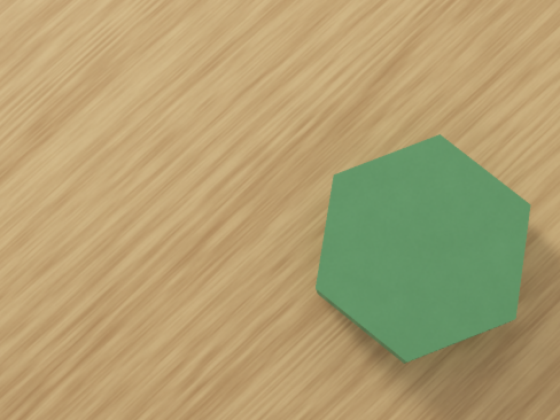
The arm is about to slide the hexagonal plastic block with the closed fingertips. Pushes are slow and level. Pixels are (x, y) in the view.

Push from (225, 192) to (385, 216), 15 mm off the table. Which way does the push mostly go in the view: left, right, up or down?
right

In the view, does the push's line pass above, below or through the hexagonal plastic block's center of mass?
Above it

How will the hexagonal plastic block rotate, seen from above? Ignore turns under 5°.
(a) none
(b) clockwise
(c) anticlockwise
b
